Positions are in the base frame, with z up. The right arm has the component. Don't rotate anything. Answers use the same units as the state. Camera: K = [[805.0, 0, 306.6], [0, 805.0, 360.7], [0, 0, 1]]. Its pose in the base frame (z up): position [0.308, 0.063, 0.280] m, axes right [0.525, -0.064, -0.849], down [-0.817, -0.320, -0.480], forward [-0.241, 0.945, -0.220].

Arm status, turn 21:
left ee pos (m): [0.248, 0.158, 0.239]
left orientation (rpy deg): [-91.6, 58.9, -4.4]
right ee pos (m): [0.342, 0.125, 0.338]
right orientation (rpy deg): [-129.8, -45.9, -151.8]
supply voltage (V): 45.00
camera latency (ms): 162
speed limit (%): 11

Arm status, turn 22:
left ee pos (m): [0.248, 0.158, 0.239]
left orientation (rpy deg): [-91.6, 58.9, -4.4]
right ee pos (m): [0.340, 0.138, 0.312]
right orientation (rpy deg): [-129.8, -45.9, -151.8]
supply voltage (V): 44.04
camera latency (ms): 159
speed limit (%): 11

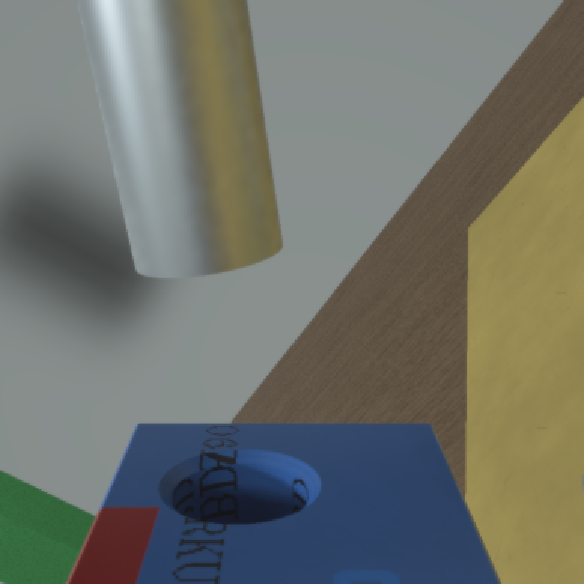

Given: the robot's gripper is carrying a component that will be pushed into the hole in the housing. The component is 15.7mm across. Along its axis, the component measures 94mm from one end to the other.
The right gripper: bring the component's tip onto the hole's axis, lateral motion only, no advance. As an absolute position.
[0.341, 0.142, 0.310]
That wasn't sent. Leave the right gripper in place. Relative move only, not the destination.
[0.000, 0.000, 0.000]
